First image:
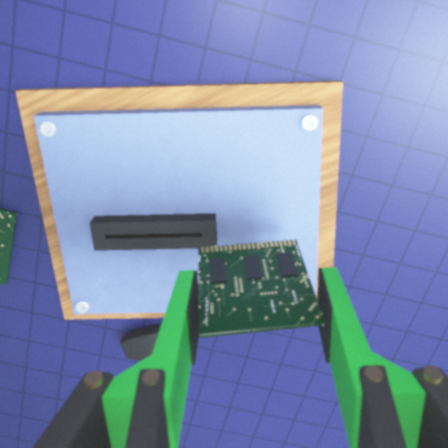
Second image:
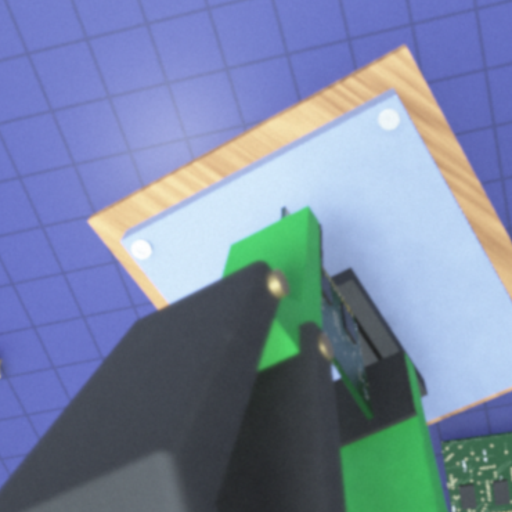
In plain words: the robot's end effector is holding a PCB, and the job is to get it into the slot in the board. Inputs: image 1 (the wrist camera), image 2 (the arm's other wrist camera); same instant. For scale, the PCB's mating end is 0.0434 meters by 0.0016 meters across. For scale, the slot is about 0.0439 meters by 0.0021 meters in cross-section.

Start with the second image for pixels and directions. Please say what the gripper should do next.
Tilt the PCB's back end 3° to the left and 8° away from the viewer, pivoting on its leading end. Move the PCB 16 mm to the right and 40 mm away from the viewer. Then slide it straight in.

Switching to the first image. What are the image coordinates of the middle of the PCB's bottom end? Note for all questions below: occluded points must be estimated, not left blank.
(247, 244)

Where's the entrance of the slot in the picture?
(153, 235)

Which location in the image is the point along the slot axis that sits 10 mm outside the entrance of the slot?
(148, 248)

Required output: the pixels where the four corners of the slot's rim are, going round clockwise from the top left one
(104, 234), (201, 232), (202, 236), (105, 238)

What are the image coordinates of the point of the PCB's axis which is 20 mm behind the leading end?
(253, 275)

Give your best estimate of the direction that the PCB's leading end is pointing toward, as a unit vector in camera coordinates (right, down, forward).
[-0.10, -0.44, 0.89]

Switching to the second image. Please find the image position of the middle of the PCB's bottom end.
(318, 262)

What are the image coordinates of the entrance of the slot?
(373, 347)

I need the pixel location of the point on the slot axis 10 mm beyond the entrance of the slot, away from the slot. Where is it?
(376, 369)

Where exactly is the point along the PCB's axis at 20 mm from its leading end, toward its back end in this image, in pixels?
(321, 294)

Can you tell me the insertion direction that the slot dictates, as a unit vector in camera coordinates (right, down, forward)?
[0.01, -0.35, 0.94]

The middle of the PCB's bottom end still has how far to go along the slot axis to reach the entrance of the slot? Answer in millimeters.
5 mm

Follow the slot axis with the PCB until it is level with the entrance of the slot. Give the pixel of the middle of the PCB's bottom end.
(318, 253)

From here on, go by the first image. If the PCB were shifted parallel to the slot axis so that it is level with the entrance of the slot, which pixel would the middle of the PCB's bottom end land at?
(247, 238)

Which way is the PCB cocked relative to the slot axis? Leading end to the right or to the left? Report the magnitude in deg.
Left, 7°
